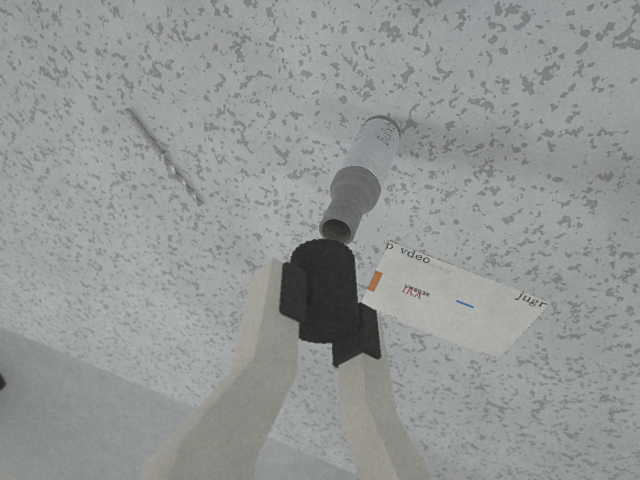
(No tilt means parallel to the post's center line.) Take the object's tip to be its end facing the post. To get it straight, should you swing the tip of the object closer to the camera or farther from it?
farther
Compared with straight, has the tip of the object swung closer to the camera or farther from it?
closer
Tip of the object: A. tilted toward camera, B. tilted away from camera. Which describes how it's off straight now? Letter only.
A
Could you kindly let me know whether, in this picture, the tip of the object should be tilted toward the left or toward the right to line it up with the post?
The tip should be tilted toward the right.
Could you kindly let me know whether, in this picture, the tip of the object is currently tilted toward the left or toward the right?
The tip is tilted toward the left.
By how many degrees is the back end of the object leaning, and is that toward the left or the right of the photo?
19°, toward the right.
